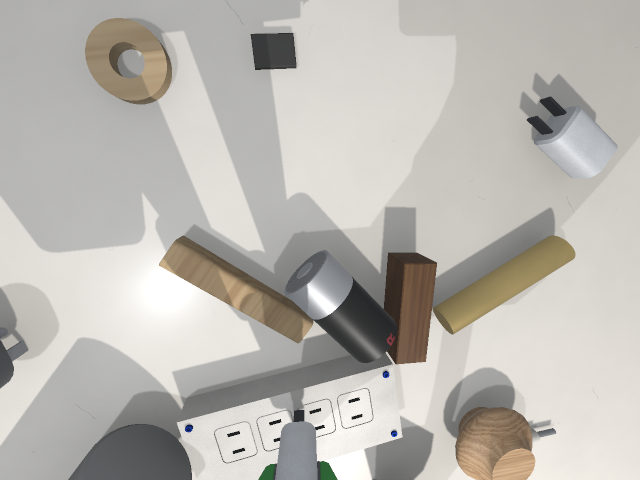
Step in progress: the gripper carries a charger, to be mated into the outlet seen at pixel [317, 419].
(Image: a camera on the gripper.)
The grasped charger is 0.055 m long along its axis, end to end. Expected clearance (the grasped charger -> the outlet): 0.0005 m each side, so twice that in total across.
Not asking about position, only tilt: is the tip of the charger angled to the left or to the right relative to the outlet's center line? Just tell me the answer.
right
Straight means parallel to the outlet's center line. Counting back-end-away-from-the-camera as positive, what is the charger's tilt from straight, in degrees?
-7.6 degrees
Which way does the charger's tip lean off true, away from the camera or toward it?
Away
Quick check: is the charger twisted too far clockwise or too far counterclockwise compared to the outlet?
clockwise
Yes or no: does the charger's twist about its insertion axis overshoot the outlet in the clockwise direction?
Yes
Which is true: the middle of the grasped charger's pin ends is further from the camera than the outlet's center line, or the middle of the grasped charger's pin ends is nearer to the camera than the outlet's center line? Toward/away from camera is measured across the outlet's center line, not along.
nearer
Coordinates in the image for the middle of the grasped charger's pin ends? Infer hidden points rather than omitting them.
[299, 420]
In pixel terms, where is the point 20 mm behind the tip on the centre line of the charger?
[298, 448]
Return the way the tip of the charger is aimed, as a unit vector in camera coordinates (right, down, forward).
[-0.04, -0.09, 1.00]
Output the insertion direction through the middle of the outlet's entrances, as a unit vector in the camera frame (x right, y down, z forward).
[-0.16, -0.20, 0.97]
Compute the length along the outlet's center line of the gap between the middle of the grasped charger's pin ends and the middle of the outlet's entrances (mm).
1.3
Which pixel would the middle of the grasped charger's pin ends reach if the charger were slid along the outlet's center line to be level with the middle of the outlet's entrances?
[299, 418]
